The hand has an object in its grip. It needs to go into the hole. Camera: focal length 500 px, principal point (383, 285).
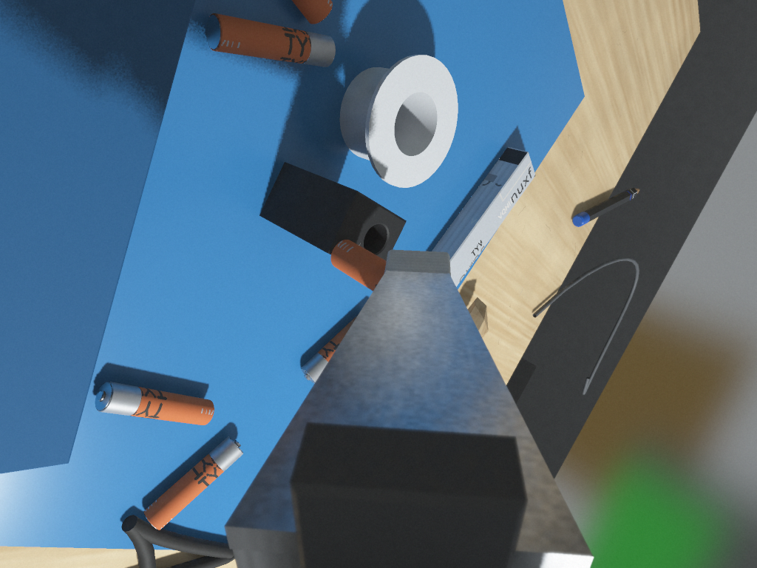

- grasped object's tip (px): (342, 253)
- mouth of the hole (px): (376, 239)
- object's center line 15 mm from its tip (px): (371, 271)
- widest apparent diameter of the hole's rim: 32 px
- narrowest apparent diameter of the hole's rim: 21 px
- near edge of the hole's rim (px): (366, 234)
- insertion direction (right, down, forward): [-0.68, -0.38, 0.63]
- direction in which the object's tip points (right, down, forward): [-0.68, -0.42, 0.60]
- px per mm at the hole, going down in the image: 2.8
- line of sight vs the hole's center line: 48 deg
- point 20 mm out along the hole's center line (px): (416, 258)
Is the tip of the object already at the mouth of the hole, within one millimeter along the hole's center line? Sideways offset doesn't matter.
yes
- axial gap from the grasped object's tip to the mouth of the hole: 0 mm
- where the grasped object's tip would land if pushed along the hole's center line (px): (341, 253)
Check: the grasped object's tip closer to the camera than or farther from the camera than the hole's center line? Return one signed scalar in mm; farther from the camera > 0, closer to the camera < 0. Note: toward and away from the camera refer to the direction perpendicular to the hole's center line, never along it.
-13
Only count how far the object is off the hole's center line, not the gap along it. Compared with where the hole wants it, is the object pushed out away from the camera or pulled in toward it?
Pulled in
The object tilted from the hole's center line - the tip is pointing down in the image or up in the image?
up
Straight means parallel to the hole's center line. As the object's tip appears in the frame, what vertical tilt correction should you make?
Tip tilted down
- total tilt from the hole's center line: 3 deg
